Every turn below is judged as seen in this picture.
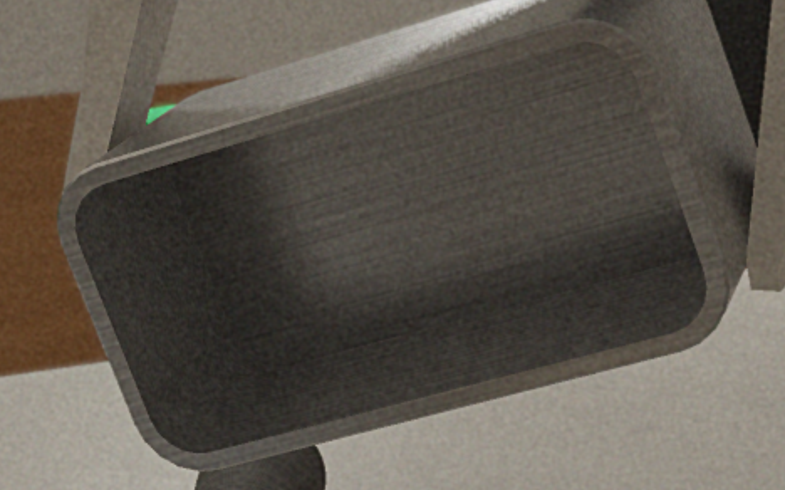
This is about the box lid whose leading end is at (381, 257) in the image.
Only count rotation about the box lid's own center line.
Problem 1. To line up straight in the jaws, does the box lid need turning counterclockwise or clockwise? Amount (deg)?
20° clockwise
